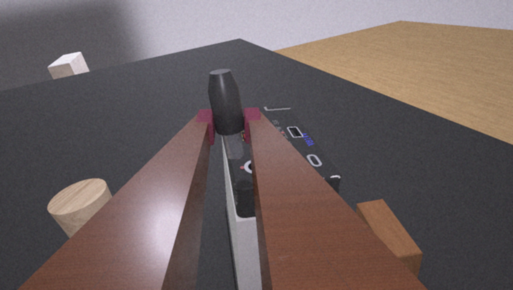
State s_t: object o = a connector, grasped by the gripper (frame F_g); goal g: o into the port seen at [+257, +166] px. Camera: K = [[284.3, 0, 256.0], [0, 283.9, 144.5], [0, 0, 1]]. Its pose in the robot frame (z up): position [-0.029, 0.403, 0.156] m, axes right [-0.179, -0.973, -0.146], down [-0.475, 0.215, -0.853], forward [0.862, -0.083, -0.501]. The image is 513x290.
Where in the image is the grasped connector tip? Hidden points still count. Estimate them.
(235, 156)
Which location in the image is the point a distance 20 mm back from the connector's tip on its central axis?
(228, 116)
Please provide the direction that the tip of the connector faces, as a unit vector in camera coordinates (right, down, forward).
[0.13, 0.88, 0.46]
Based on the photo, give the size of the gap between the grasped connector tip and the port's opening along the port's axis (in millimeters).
6.7
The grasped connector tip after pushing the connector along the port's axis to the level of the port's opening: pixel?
(236, 168)
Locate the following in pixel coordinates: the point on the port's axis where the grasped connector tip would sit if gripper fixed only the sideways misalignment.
(257, 154)
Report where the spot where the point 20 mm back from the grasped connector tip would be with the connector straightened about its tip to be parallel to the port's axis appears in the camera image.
(233, 116)
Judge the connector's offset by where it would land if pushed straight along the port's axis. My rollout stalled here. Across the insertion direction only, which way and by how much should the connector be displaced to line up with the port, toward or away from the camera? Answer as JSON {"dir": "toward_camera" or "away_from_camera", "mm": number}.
{"dir": "away_from_camera", "mm": 1.5}
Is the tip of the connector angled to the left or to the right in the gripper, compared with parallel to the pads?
right
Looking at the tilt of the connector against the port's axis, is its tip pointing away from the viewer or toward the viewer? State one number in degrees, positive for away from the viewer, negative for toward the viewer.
-2
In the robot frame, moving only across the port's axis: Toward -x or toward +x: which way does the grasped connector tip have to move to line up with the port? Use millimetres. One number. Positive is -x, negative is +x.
-0.2
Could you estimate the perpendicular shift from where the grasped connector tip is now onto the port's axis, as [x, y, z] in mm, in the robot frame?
[0.2, -10.0, -1.4]
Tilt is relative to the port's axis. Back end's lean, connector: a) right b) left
b
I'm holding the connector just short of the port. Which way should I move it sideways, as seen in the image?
Right.
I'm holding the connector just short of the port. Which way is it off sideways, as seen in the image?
Left.
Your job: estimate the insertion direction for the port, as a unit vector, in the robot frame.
[0.00, 0.14, -0.99]
